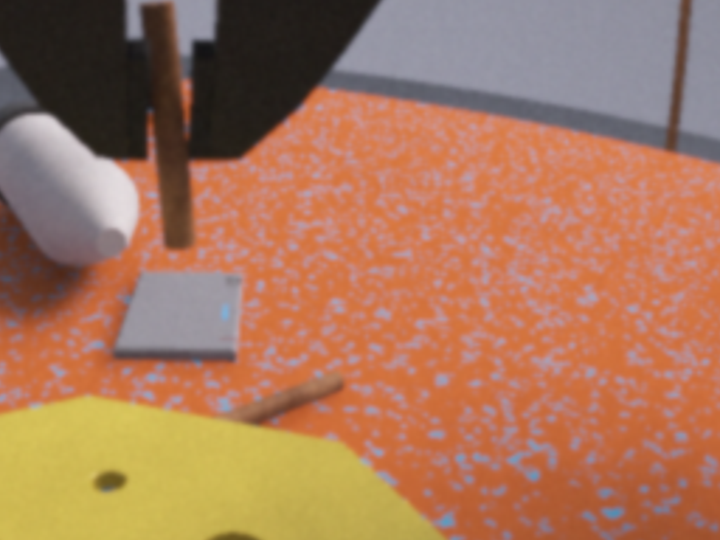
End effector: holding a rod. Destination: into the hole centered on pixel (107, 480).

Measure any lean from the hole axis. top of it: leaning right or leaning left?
left
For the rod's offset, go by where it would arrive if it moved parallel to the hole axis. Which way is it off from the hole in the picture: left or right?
Right
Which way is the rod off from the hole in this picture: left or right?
right
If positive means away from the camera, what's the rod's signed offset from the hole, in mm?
-2.5 mm
